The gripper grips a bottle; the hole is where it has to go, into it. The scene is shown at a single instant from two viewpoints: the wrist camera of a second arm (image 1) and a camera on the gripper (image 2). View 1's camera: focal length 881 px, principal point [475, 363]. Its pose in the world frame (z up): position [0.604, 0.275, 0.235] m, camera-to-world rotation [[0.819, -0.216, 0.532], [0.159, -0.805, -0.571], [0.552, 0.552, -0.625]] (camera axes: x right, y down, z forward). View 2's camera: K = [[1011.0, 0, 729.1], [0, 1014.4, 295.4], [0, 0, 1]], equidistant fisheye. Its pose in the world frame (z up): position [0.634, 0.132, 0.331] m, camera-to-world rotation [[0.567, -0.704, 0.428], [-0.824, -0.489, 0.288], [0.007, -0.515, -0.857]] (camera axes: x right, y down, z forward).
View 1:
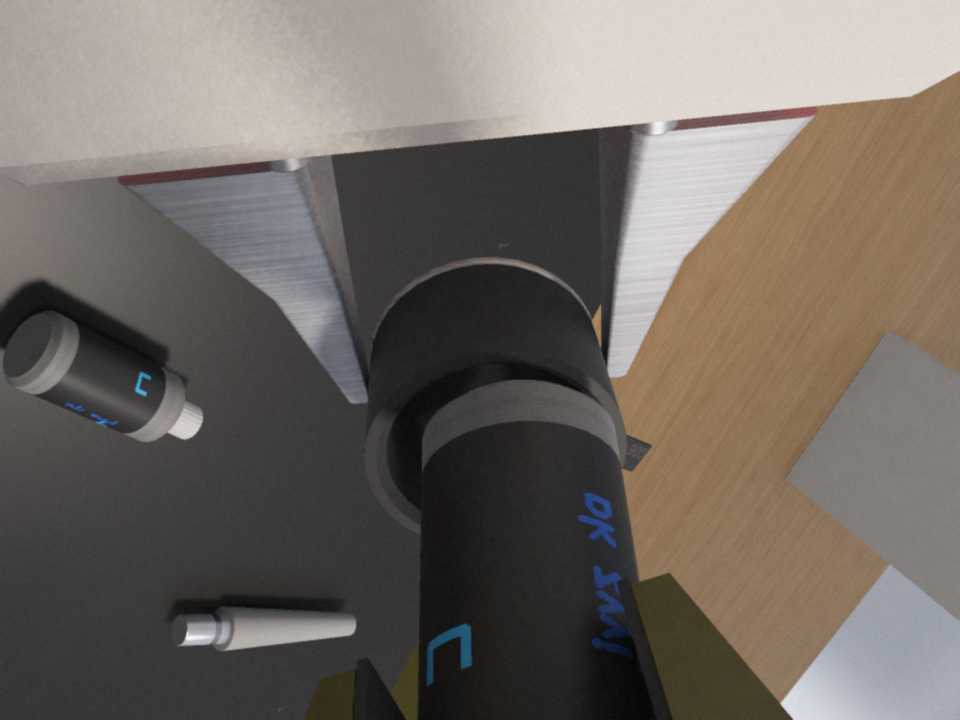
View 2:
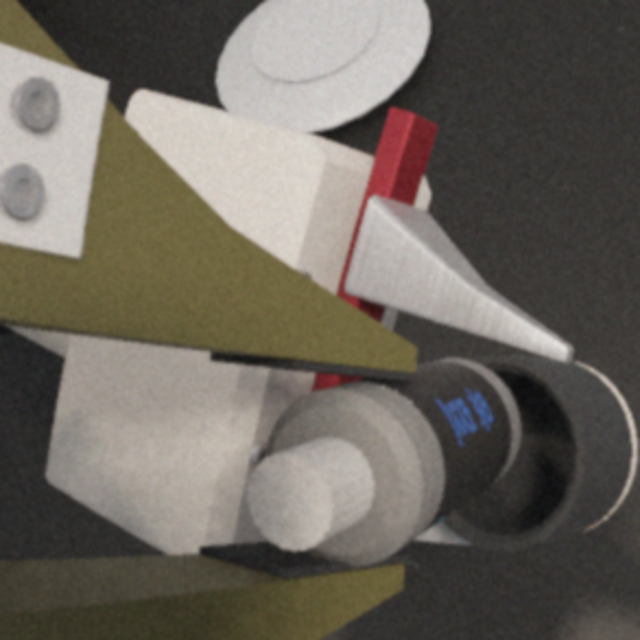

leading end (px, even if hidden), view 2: [459, 424]
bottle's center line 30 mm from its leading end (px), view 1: [534, 670]
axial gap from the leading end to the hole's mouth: 2.8 mm
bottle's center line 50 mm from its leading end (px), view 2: [330, 483]
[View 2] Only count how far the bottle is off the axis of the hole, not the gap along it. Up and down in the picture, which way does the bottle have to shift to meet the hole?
Down
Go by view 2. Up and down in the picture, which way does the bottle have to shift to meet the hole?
Down
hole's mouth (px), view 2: [496, 453]
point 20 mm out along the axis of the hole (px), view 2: [432, 459]
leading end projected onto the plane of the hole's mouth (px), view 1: [515, 415]
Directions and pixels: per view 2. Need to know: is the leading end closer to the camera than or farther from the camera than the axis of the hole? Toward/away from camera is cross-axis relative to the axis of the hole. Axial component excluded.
farther
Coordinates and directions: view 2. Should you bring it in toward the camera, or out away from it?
In toward the camera
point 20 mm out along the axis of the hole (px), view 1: [510, 578]
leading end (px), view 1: [517, 429]
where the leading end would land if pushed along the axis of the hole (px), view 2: [467, 424]
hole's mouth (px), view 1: [496, 458]
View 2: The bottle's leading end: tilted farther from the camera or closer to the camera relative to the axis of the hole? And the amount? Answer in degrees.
farther, 11.8°
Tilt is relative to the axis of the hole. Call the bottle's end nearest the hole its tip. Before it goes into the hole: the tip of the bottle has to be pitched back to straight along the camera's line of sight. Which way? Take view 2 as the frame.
Toward the lens
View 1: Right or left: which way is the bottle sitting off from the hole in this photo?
right
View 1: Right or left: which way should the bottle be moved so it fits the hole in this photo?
left
